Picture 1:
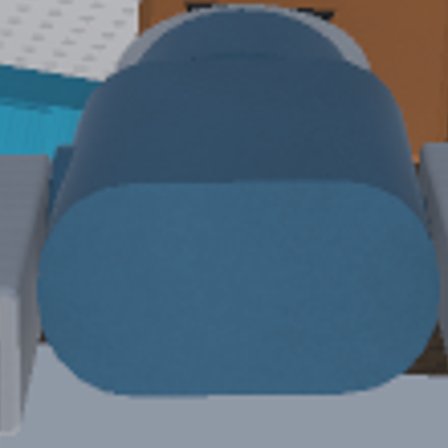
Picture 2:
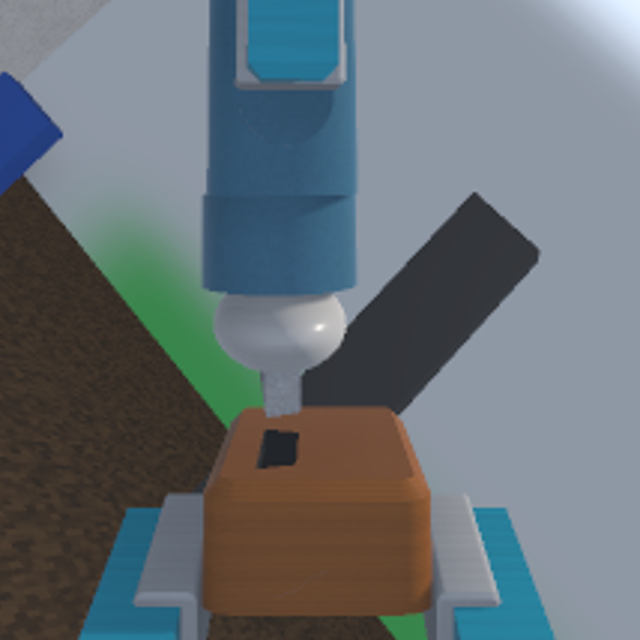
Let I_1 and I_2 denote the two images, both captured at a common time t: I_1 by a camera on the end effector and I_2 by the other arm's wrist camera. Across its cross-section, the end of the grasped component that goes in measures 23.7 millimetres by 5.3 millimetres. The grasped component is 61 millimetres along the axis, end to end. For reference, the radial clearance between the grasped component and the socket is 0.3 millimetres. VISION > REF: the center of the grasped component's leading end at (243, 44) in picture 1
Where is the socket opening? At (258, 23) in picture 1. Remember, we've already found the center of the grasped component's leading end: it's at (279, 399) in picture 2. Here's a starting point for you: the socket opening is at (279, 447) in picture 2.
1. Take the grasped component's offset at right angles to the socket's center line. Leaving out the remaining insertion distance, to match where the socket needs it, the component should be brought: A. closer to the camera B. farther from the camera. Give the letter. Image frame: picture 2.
B
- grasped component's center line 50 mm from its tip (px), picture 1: (239, 228)
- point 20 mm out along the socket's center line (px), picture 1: (262, 81)
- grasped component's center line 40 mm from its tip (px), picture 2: (278, 140)
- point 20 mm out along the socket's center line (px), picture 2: (280, 314)
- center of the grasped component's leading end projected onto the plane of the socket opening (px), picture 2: (279, 451)
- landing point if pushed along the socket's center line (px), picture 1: (242, 23)
